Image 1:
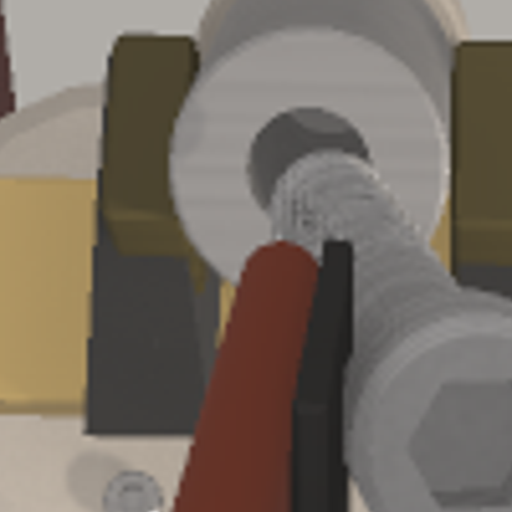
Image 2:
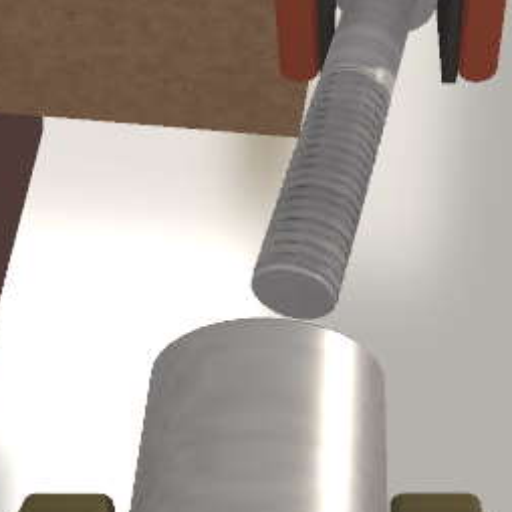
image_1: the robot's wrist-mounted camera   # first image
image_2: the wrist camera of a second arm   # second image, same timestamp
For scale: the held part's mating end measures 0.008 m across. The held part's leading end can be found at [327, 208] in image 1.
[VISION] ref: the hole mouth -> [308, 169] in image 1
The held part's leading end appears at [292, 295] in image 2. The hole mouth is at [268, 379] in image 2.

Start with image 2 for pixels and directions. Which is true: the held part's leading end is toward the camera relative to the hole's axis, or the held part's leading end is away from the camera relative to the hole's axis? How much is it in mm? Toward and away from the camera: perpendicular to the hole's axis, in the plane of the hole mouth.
toward, 0.8 mm
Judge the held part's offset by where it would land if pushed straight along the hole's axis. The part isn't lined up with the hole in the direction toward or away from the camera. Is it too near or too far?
Too near
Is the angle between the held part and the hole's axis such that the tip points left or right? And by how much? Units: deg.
left, 12°
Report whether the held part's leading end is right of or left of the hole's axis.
right
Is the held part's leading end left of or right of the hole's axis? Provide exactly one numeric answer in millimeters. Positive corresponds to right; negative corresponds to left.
1.6
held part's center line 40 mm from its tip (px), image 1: [446, 396]
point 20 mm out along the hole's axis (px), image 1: [289, 246]
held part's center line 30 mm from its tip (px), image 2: [362, 64]
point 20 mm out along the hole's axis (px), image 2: [281, 191]
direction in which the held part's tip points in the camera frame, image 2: [-0.20, 0.70, -0.69]
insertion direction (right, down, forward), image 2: [0.00, 0.72, -0.70]
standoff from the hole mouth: 7.8 mm
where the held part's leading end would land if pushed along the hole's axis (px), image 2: [288, 374]
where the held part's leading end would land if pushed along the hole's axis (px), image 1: [333, 180]
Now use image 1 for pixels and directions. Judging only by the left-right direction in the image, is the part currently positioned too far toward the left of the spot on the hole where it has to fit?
No
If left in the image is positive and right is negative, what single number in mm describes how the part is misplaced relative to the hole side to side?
-1.7 mm
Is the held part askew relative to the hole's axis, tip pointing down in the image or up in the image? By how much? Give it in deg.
0°
